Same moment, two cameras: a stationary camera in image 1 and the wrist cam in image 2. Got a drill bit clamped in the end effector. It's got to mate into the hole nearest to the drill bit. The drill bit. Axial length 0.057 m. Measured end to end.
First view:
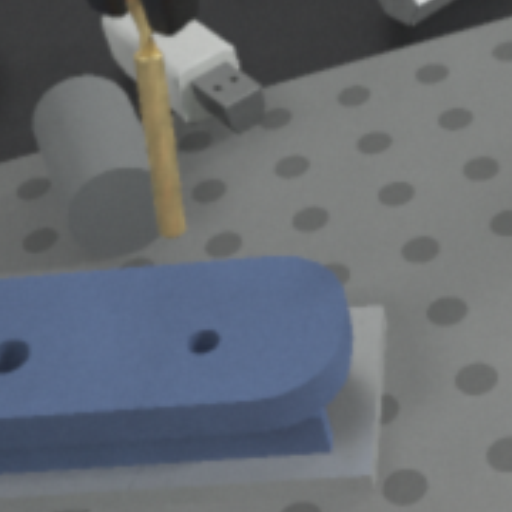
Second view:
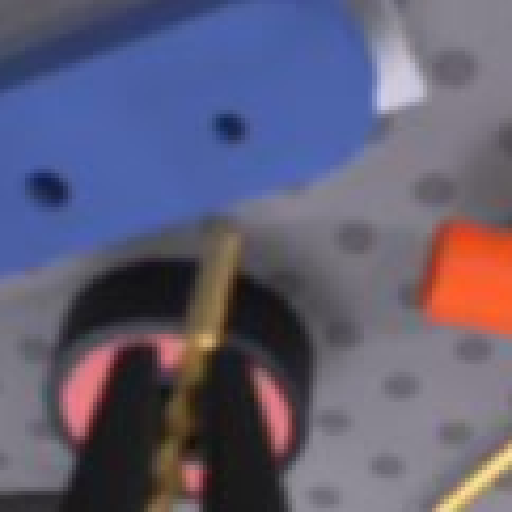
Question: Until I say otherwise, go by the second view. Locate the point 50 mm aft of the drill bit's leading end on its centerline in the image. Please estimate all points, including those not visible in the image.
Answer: (163, 498)
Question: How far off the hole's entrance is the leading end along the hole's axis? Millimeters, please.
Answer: 22 mm
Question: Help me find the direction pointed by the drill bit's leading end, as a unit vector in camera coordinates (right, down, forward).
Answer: [0.15, -0.52, 0.84]
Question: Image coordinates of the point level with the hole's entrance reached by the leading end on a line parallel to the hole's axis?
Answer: (242, 133)
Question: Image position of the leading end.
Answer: (223, 239)
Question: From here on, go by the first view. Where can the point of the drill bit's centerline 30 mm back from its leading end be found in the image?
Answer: (143, 17)
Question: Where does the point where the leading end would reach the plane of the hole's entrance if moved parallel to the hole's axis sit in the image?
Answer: (211, 347)
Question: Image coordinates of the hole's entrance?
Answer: (203, 341)
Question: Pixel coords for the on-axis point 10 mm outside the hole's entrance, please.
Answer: (186, 290)
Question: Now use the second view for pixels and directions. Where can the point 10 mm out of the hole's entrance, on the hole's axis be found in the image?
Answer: (219, 175)
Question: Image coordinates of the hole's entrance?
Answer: (228, 128)
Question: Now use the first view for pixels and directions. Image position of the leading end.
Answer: (172, 232)
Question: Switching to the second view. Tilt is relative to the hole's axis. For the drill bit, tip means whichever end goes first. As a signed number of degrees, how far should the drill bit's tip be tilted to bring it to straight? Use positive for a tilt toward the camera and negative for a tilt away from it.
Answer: +12°
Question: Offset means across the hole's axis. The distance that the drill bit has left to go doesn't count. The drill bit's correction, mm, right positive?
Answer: -2 mm
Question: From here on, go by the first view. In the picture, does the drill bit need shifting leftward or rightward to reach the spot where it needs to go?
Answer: It needs shifting leftward.
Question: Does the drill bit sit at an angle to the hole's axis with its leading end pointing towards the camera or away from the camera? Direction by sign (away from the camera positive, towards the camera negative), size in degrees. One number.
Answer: -8
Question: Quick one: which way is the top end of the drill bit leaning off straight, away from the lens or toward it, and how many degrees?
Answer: Away from the lens, 8°
